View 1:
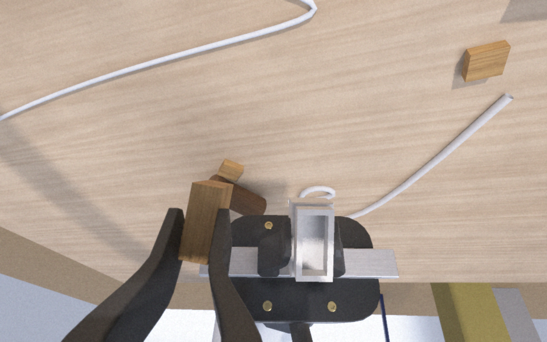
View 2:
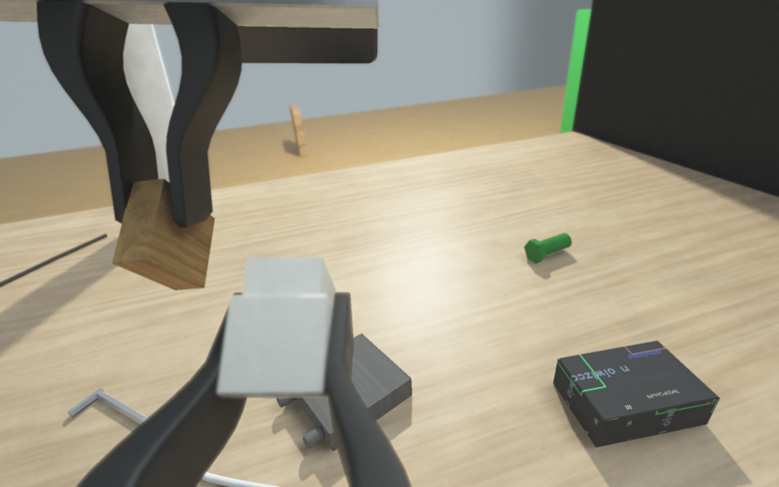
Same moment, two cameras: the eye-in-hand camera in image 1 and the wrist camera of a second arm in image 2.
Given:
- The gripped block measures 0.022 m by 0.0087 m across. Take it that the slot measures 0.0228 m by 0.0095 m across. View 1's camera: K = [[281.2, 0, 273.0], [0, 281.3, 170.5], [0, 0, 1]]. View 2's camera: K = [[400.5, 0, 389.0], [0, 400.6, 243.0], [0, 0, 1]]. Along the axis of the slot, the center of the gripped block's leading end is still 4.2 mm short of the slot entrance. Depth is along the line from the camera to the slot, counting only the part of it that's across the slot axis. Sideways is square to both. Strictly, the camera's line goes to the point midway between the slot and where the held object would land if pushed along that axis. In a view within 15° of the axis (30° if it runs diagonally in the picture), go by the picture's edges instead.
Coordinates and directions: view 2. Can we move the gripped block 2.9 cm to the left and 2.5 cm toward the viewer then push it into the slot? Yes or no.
No. That move goes the wrong way. Swing the gripped block's rear end 2 deg toward the viewer, pivoting on its leading end. Twist it 10 deg anticlockwise, as seen from its rear end. Move the gripped block 2.9 cm to the right and 2.5 cm toward the viewer. Then slide it straight in.
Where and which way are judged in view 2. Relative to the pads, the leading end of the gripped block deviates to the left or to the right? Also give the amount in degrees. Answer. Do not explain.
2 deg right
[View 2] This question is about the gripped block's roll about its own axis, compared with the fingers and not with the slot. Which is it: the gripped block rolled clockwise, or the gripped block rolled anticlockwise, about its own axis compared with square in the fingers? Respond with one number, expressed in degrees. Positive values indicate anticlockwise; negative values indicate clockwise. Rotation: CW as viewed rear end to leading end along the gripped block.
-10
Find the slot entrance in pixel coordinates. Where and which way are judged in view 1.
[315, 245]
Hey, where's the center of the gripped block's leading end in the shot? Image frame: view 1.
[215, 212]
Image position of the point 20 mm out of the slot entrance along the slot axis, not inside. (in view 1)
[326, 265]
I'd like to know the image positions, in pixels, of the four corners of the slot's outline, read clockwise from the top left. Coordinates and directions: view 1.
[303, 215], [328, 215], [327, 276], [301, 275]
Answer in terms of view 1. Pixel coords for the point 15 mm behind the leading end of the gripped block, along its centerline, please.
[205, 219]
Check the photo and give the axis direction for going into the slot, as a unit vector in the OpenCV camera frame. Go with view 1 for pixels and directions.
[-0.02, -0.03, 1.00]
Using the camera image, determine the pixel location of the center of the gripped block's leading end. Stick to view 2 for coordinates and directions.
[162, 277]
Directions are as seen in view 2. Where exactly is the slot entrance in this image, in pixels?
[299, 278]
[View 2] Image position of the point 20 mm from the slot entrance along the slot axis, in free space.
[305, 195]
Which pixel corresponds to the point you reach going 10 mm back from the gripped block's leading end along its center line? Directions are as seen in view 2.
[169, 240]
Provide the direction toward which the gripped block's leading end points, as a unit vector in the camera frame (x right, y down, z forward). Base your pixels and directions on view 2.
[0.04, 0.92, -0.39]
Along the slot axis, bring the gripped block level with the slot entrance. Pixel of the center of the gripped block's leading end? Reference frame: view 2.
[159, 293]
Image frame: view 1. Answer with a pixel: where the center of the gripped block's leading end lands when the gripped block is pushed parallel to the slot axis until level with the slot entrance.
[217, 210]
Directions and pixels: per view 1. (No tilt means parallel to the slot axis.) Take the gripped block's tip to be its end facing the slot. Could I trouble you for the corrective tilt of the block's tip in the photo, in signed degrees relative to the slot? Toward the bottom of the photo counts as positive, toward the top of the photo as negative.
-2°
